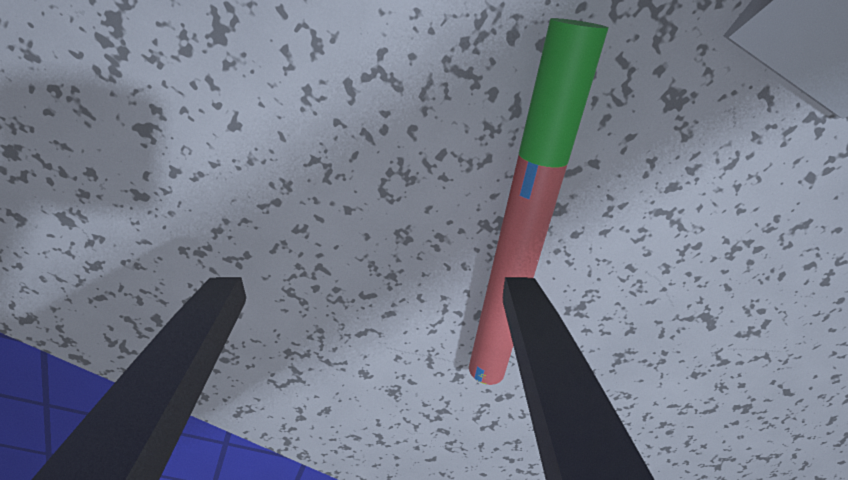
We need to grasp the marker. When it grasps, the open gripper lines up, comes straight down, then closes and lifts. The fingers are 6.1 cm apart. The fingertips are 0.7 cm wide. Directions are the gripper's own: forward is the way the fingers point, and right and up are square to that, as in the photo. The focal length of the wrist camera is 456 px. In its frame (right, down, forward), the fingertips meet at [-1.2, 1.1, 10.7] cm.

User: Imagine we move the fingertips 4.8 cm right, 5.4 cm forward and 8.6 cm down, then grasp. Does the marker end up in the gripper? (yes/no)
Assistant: yes

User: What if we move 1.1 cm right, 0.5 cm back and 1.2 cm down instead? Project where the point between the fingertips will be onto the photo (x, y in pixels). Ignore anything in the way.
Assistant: [419, 338]

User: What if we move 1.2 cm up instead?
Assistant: [371, 245]
